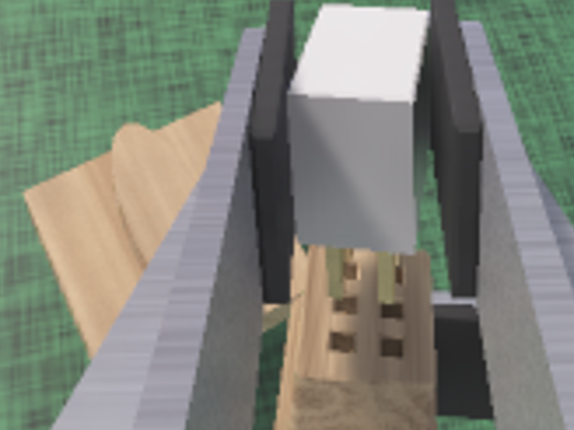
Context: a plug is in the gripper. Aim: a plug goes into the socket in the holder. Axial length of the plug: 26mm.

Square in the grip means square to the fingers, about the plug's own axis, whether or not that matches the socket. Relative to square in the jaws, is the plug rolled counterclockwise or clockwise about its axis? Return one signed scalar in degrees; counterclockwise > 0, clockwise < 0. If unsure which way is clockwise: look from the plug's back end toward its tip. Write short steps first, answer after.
Across its tip, its midline runs from (338, 255) to (400, 261)
Square in the fingers, that would run from (337, 259) to (400, 257)
So it's rolled about 10° clockwise
Final answer: -10
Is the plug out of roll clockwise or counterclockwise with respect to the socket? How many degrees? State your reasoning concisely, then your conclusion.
Across its tip, its midline runs from (338, 255) to (400, 261)
Matched to the socket, that would run from (337, 258) to (400, 258)
So it's rolled about 7° clockwise
Final answer: Clockwise, 7 degrees
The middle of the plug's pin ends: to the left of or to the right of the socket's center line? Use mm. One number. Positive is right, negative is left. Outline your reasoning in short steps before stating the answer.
Tip at (369, 258), socket at (368, 305)
Gap along the axis ≈ 8.0 mm
Pushed straight in, it lands at (361, 315)
Its miss has a component of 5.1 px left
Scale that way ≈ 9.2 px/mm
Offset = 5.1 / 9.2 = 0.6 mm
Final answer: -0.6
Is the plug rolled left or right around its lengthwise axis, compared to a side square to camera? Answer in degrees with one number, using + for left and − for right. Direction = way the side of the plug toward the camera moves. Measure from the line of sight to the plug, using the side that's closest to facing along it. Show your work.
Across its tip, its midline runs from (338, 255) to (400, 261)
Square to the camera, that would run from (337, 259) to (400, 257)
So it's rolled about 10° left
Final answer: 10
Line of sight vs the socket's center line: 44 degrees
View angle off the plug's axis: 47 degrees
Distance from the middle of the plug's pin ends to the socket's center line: 1.6 mm
